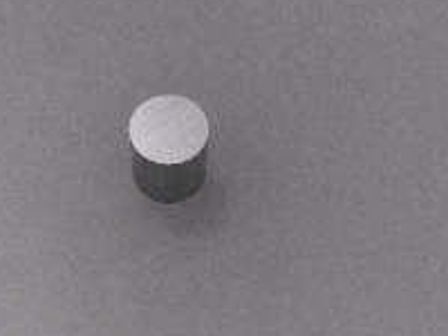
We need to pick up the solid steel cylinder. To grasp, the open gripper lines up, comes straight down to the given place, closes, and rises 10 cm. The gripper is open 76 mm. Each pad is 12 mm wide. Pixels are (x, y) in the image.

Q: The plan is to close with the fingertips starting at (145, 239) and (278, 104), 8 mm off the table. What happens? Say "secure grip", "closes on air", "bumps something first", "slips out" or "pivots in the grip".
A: slips out
